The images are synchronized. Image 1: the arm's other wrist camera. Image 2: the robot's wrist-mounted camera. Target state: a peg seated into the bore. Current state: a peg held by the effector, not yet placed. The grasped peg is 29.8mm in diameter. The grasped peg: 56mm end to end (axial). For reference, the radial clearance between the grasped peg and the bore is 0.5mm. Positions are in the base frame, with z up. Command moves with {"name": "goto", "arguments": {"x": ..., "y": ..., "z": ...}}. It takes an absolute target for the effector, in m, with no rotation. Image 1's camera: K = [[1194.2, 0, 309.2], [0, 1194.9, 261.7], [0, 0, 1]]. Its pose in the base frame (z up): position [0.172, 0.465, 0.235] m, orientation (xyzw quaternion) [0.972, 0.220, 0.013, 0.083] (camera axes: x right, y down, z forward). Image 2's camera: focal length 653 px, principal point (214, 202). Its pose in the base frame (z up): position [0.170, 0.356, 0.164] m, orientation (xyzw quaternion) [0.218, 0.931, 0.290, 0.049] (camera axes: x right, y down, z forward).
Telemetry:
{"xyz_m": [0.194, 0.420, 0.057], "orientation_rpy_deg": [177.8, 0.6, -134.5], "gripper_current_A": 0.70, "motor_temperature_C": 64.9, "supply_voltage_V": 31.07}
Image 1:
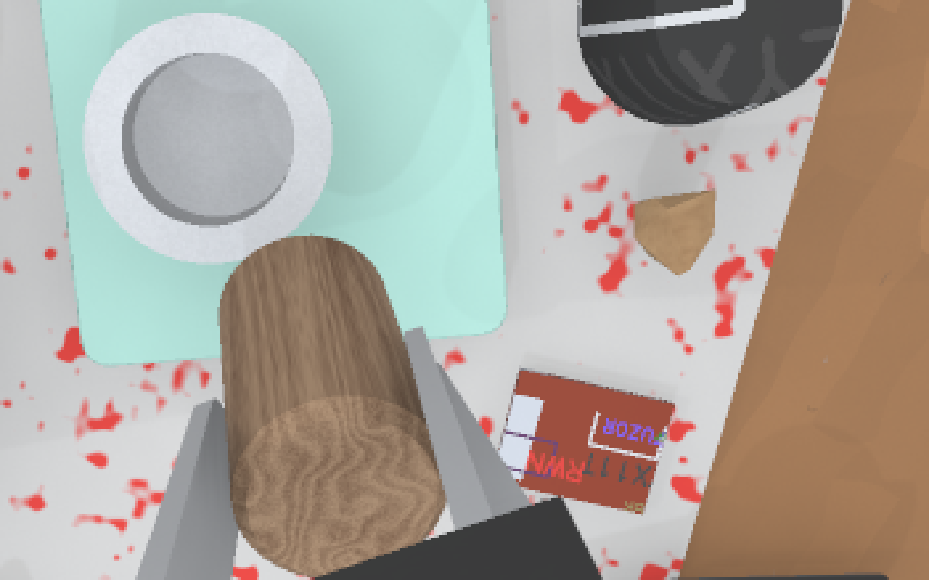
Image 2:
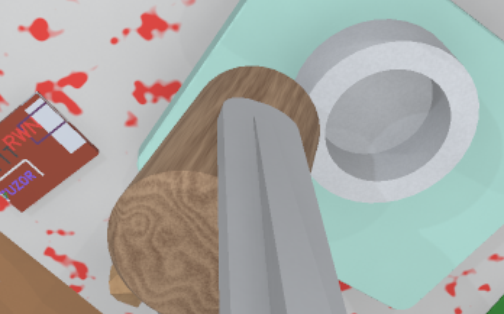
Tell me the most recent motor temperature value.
64.9 C
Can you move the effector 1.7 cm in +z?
{"name": "goto", "arguments": {"x": 0.194, "y": 0.420, "z": 0.074}}
